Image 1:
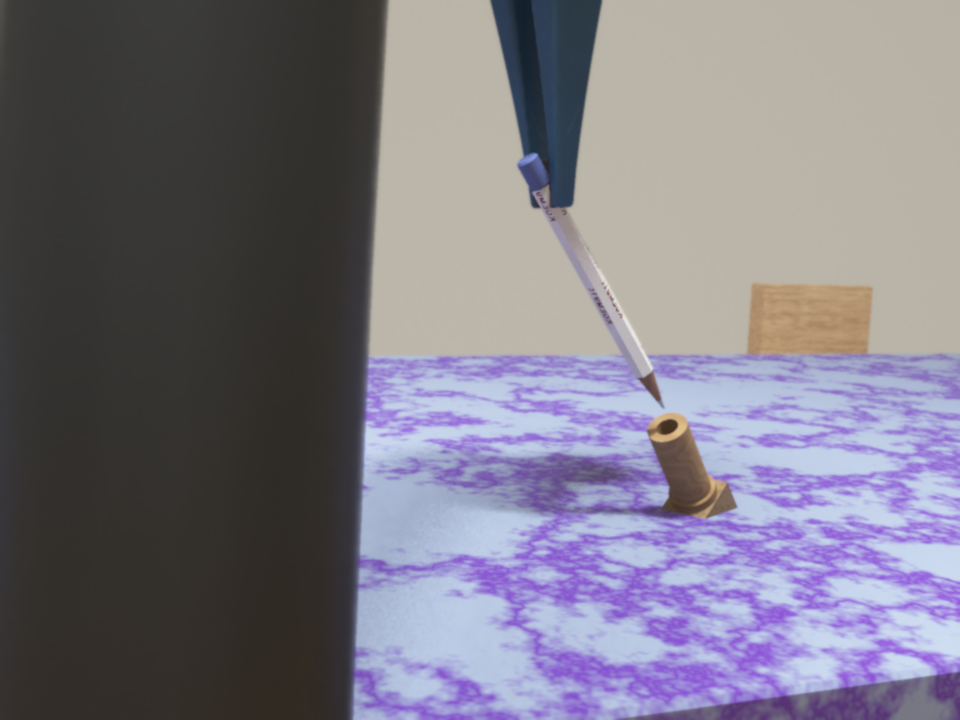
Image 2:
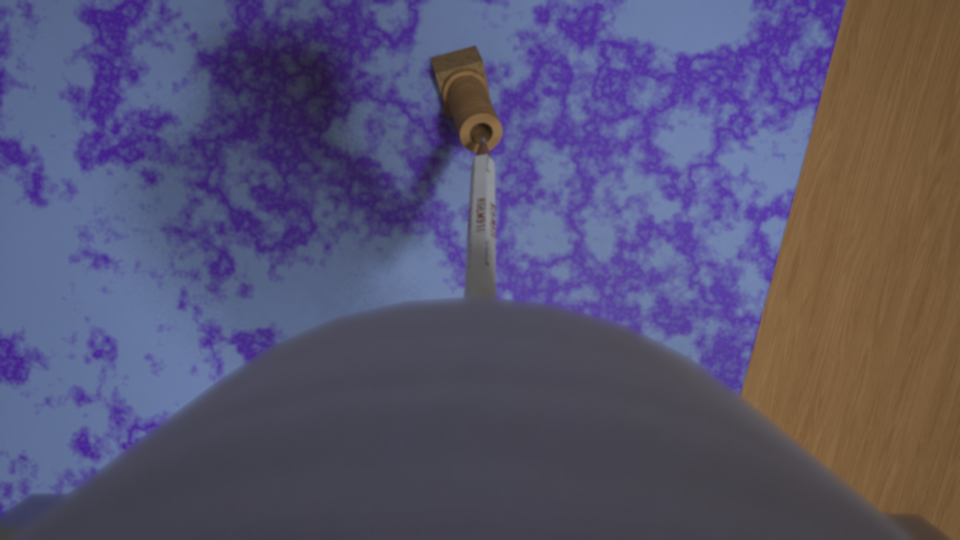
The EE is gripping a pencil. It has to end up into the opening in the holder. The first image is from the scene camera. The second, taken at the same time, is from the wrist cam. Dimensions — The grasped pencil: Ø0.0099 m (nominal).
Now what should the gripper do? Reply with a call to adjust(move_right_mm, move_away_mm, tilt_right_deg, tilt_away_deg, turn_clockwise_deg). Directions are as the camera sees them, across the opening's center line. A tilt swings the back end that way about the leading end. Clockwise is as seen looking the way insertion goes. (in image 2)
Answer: adjust(-0.2, 2.9, 11, 4, 0)
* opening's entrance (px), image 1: (667, 427)
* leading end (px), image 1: (663, 408)
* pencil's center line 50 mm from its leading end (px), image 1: (617, 324)
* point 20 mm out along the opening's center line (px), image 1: (655, 396)
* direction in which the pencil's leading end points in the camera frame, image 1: [0.49, 0.78, 0.39]
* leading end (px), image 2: (483, 138)
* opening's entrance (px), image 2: (481, 133)
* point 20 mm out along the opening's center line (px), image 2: (489, 155)
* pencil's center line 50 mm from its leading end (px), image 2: (481, 202)
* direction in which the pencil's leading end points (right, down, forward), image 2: [0.02, -0.66, 0.75]
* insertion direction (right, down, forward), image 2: [-0.18, -0.66, 0.73]
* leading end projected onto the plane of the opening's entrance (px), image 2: (479, 128)
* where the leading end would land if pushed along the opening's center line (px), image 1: (669, 422)
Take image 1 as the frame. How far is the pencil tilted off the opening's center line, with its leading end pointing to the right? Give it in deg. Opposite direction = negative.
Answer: 6
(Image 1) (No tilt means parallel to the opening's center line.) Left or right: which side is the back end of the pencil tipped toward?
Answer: Left
